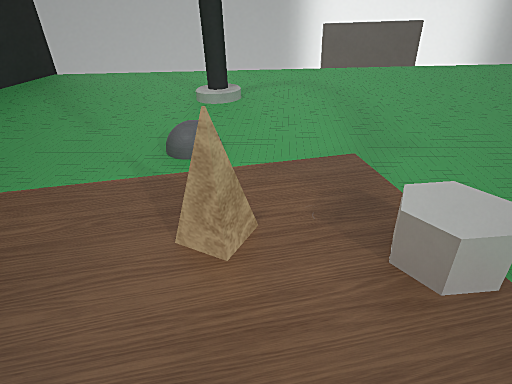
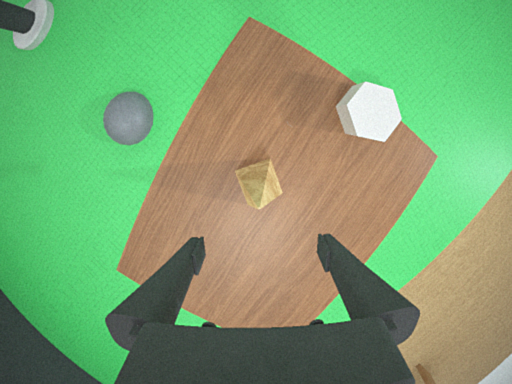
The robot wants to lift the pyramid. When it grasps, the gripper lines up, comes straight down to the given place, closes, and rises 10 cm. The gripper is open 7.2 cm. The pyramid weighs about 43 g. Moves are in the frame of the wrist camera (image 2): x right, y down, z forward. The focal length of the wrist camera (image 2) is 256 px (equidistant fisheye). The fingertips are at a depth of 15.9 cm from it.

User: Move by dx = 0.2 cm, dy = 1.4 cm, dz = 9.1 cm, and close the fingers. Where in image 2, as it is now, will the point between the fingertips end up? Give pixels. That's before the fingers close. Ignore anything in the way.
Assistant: (261, 239)

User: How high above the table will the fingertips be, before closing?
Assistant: 7.7 cm

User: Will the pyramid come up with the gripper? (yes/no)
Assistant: no
